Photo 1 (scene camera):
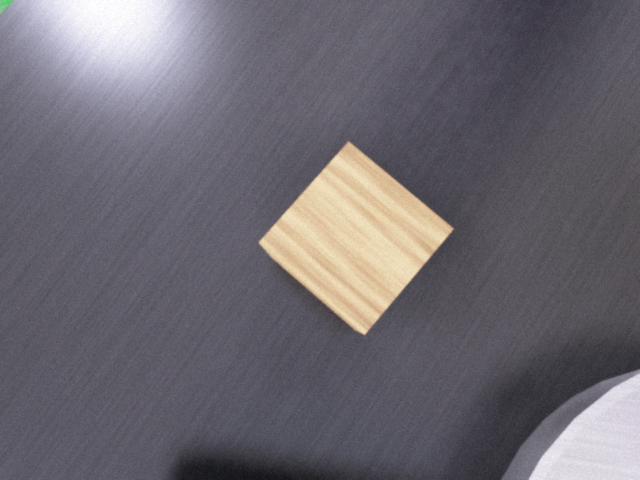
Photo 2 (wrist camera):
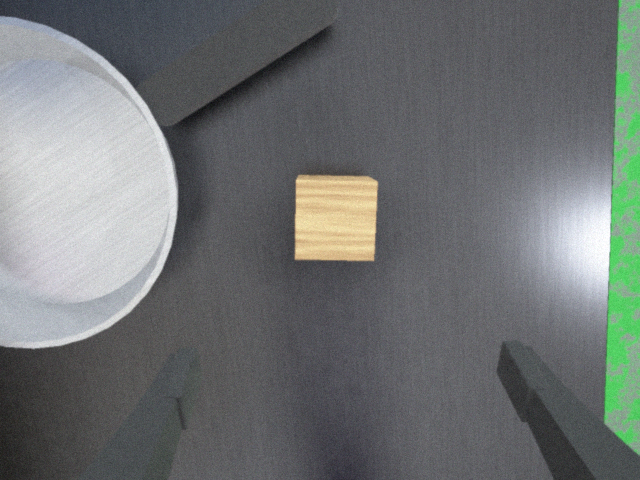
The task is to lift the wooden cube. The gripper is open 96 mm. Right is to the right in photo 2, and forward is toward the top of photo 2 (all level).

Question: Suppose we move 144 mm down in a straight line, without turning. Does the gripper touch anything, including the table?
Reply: Yes.
